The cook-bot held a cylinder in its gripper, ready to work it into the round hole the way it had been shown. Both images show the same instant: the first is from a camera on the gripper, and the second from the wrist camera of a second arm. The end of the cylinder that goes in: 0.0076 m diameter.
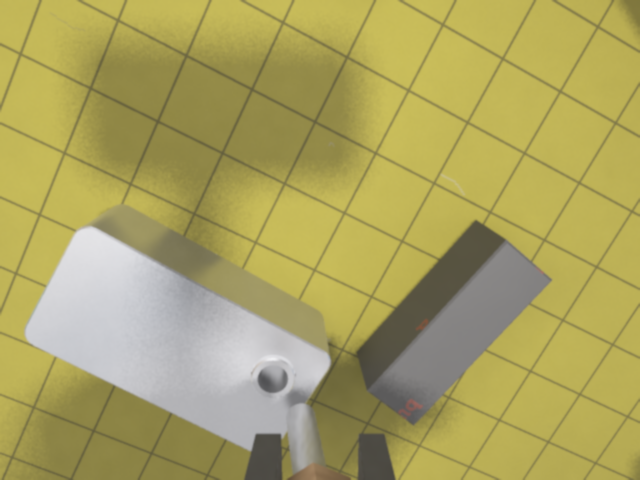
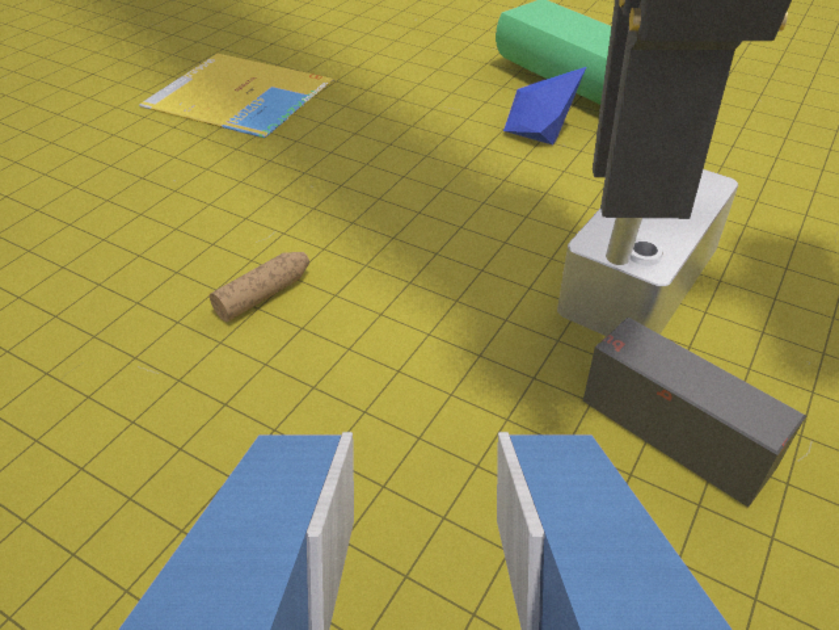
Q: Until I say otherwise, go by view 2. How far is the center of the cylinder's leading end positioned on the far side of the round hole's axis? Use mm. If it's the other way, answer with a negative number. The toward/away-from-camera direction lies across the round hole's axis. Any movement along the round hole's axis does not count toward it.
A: -9.5

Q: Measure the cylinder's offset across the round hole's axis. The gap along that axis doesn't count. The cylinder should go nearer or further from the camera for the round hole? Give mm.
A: Further, 9.5 mm.

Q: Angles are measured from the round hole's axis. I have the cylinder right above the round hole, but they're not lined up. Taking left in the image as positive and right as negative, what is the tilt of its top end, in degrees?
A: -2.4°

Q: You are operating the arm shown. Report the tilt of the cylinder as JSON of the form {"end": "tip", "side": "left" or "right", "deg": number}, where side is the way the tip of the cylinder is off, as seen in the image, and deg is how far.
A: {"end": "tip", "side": "left", "deg": 2.4}

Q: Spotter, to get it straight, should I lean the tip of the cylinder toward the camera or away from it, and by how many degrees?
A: Toward the camera, 3.3°

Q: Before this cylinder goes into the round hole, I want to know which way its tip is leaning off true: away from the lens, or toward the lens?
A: Away from the lens
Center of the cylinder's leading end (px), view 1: (300, 416)
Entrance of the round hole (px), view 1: (272, 379)
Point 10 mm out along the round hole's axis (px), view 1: (271, 399)
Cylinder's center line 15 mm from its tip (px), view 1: (306, 450)
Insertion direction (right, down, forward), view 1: [-0.06, -0.25, 0.97]
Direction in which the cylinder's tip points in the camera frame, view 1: [-0.12, -0.22, 0.97]
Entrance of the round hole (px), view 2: (645, 248)
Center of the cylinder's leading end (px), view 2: (617, 257)
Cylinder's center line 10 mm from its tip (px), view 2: (624, 232)
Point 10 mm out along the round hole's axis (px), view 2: (651, 223)
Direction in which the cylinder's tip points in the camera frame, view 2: [-0.02, 0.67, 0.74]
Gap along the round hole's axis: 1.8 mm
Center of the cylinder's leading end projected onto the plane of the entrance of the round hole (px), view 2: (616, 261)
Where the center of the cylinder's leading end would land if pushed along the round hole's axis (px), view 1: (300, 413)

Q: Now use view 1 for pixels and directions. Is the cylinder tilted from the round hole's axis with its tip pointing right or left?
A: Left

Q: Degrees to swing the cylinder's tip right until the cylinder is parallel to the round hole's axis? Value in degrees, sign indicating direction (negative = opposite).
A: 3.8
